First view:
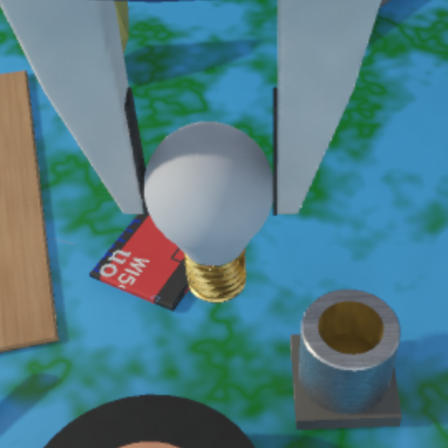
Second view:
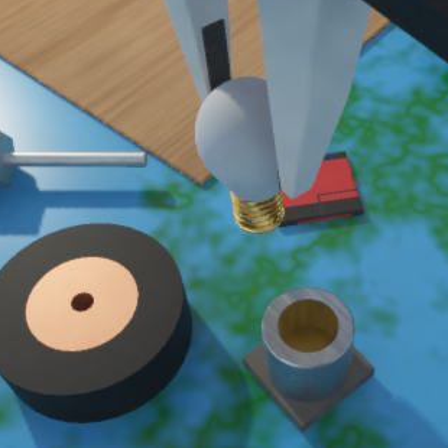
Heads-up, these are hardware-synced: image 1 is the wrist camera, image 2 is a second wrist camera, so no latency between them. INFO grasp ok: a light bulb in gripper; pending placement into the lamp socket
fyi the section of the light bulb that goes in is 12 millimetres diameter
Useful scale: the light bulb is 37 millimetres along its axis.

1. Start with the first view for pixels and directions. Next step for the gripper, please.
Shift the light bulb 27.5 mm right and 5.9 mm towards the camera. Then guide it straight in.
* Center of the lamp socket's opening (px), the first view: (350, 327)
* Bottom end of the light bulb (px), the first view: (217, 281)
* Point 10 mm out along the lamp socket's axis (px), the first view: (355, 297)
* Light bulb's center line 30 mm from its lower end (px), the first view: (207, 171)
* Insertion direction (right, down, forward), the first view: [0.00, 0.58, 0.82]
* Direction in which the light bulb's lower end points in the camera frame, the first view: [0.00, 0.58, 0.82]
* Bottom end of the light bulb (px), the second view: (259, 214)
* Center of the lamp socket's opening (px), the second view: (308, 325)
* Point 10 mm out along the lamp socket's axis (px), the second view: (308, 301)
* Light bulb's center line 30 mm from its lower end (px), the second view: (250, 119)
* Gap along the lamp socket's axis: 6.8 mm
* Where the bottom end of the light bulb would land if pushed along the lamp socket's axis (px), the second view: (260, 232)
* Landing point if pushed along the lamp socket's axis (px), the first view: (219, 301)
